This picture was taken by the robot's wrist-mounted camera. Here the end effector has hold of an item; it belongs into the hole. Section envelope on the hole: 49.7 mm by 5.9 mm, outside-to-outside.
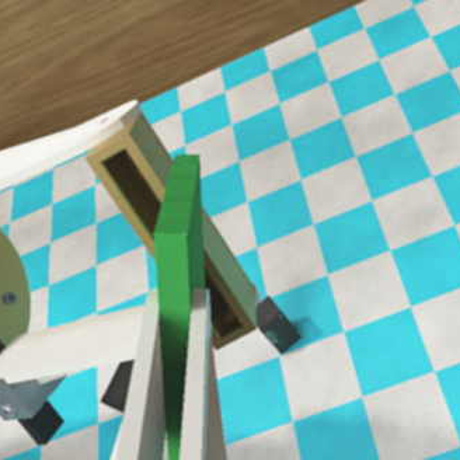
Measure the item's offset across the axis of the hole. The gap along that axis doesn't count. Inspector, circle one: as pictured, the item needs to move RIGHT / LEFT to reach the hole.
Left

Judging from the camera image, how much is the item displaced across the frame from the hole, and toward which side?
4 mm toward the right

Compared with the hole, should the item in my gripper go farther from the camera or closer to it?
It should go closer to the camera.

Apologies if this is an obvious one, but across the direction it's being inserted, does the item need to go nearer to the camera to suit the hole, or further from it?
nearer

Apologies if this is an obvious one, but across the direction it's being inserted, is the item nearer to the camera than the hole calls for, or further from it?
further

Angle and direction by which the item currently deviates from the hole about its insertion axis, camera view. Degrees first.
29° clockwise
